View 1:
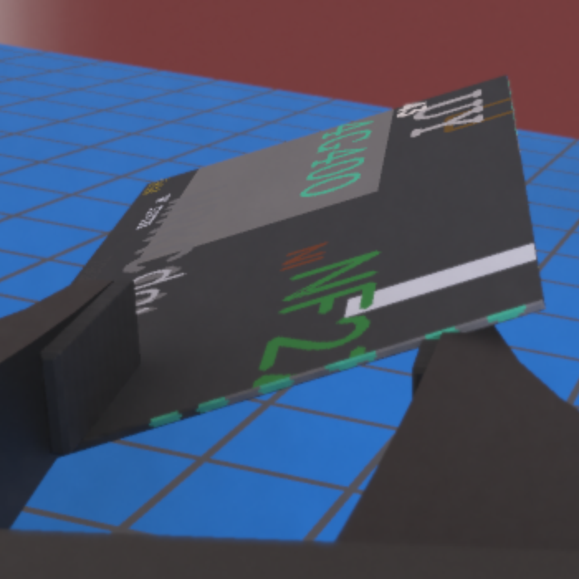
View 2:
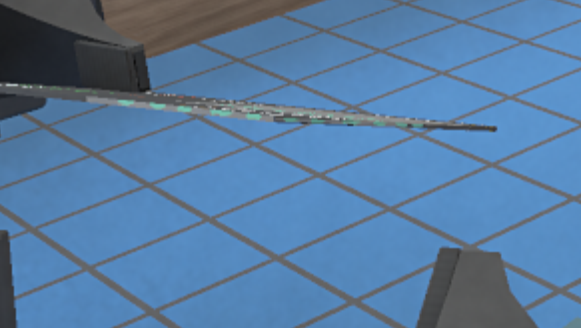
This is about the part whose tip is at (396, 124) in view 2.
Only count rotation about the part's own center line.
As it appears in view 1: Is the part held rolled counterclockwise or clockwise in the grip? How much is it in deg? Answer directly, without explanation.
counterclockwise, 18 deg
